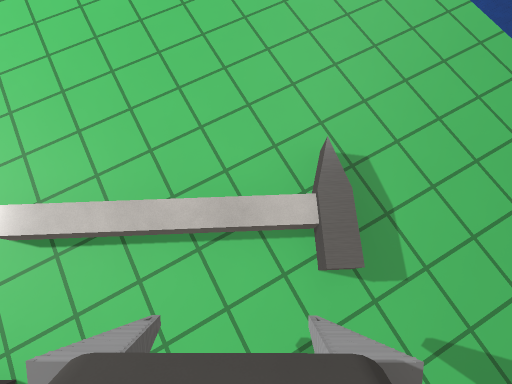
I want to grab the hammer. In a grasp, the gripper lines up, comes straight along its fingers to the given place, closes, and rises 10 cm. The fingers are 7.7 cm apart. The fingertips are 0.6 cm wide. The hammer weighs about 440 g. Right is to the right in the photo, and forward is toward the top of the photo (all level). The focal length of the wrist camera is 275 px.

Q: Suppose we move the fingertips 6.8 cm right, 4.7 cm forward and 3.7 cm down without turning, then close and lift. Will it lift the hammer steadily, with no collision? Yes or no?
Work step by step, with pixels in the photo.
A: Open fingertips: (282, 240) and (391, 241)
Their height above the table: 1.8 cm
Way in: clear.
The fingers overlap it by 1.0 cm from their tips.
Width at the pads: 2.5 cm
Once gripped, the pads press on it head-on.
Weight: about 440 g
Center of mass: (308, 214)
The pads can hold that.
Answer: Yes
